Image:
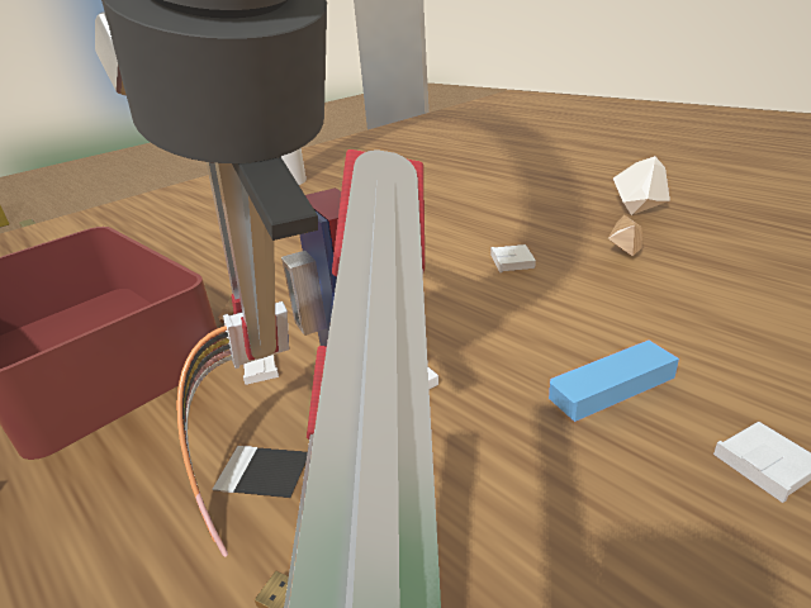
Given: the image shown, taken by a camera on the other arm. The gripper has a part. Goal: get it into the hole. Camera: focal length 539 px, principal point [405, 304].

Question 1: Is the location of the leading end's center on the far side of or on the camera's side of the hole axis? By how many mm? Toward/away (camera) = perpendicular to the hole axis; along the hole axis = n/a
Hard to tell from this view: somewhere between 3 mm to the far side and 16 mm to the far side. A closer look or another angle would help.
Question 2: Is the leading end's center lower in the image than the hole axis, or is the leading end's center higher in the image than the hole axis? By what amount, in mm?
12 mm lower
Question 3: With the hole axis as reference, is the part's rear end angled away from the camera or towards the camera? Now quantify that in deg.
1° towards
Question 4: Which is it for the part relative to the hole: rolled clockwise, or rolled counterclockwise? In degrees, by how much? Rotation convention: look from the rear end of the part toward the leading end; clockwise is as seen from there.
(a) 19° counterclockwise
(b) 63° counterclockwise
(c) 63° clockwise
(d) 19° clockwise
d
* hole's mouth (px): [292, 297]
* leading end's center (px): [286, 326]
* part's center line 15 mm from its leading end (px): [254, 335]
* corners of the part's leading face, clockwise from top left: [282, 300], [287, 310], [289, 350], [284, 340]
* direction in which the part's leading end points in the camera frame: [0.87, -0.27, 0.41]
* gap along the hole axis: 6 mm
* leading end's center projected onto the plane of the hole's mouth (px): [297, 322]
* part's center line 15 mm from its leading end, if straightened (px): [254, 336]
